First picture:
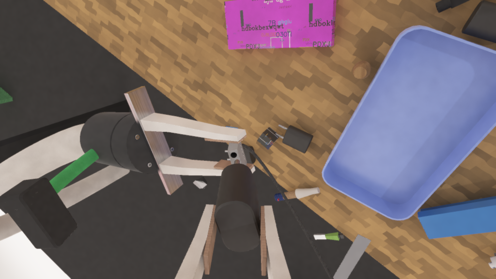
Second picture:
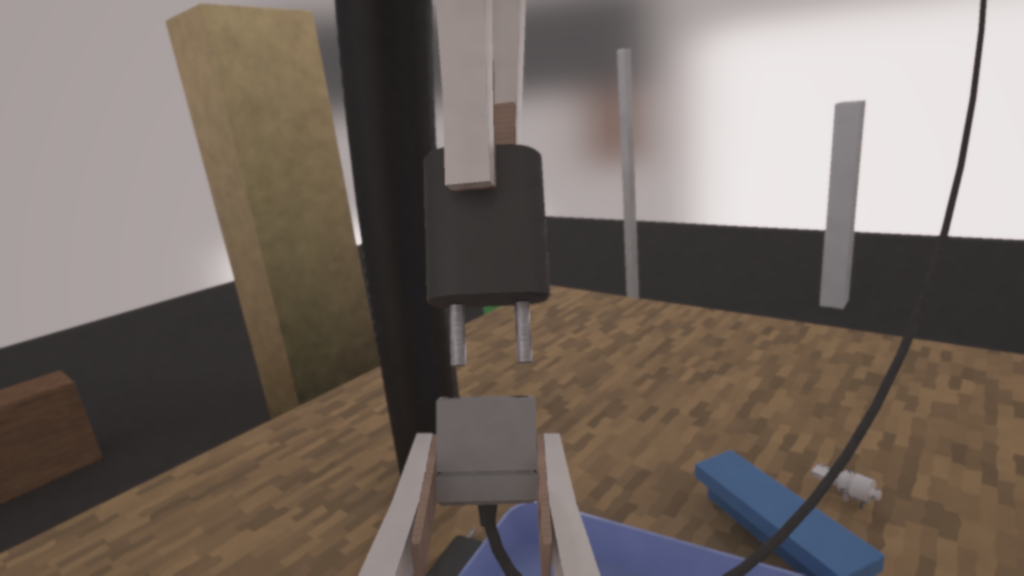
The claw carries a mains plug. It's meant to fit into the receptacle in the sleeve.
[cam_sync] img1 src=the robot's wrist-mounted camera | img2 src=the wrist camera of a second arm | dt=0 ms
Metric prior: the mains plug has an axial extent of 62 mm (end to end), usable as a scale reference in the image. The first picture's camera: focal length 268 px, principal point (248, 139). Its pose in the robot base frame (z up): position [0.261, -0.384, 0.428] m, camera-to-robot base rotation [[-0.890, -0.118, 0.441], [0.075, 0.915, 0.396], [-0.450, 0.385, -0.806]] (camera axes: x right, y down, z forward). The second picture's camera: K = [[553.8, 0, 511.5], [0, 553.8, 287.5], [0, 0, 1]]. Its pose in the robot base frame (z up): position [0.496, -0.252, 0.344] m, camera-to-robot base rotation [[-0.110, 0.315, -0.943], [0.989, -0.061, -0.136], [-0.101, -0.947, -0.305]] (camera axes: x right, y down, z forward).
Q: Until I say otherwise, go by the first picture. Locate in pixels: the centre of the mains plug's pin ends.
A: (240, 172)
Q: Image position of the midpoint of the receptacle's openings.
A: (236, 165)
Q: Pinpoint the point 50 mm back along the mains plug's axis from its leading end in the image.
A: (238, 214)
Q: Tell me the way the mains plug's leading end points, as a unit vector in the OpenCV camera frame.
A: [0.00, -0.39, 0.92]
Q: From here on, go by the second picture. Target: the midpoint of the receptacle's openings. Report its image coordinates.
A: (486, 397)
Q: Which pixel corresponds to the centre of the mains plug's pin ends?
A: (492, 364)
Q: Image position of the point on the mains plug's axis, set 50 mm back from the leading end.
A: (484, 197)
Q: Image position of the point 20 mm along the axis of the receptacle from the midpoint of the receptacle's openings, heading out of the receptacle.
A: (485, 325)
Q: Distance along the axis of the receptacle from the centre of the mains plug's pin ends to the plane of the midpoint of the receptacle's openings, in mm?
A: 9.0 mm
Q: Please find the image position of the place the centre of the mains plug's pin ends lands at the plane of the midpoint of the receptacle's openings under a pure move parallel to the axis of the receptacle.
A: (492, 396)
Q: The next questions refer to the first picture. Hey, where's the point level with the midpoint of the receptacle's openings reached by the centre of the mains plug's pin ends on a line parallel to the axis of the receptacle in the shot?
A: (241, 166)
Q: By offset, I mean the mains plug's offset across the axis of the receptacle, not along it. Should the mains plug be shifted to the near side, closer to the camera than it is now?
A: Yes
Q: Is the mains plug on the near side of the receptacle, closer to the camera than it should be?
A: No
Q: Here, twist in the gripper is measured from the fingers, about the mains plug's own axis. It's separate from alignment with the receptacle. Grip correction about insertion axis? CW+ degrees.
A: +15°
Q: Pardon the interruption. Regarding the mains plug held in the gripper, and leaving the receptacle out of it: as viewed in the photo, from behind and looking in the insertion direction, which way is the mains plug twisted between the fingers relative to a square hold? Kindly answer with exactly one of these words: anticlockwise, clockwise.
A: anticlockwise
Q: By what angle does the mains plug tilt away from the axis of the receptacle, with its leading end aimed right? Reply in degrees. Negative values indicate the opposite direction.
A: -1
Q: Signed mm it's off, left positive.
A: -3.3 mm
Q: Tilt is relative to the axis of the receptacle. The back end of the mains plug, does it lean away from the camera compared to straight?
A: No
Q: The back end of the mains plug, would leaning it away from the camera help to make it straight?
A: Yes
